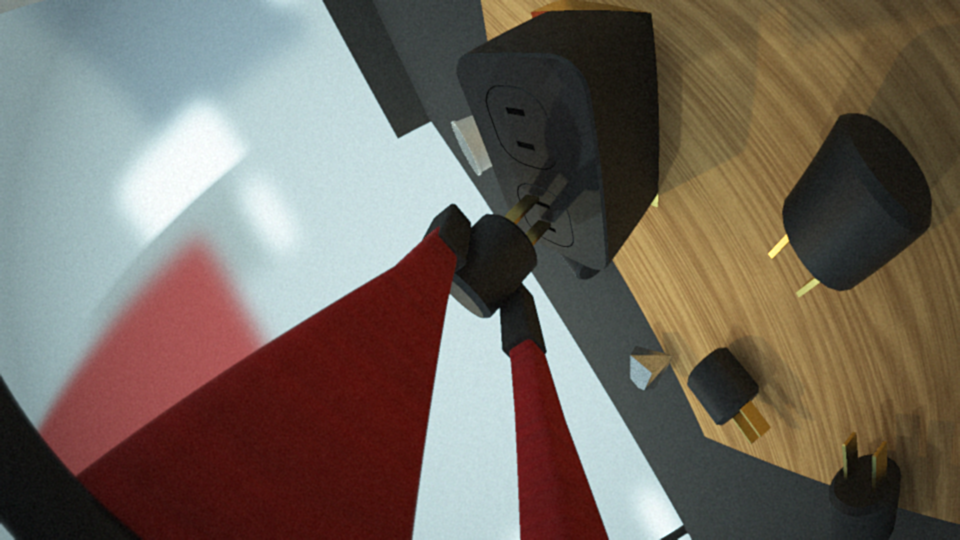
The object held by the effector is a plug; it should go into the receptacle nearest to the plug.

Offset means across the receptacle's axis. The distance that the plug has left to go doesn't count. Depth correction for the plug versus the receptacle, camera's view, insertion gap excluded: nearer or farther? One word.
farther
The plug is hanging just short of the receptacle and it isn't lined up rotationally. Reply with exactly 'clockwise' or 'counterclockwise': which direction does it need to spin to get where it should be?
clockwise
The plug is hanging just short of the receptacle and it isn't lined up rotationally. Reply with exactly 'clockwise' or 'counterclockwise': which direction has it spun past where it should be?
counterclockwise
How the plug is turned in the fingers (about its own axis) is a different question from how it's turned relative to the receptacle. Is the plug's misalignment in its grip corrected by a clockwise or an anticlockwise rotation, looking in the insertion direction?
Anticlockwise
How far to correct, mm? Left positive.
-3.4 mm
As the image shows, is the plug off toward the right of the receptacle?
No
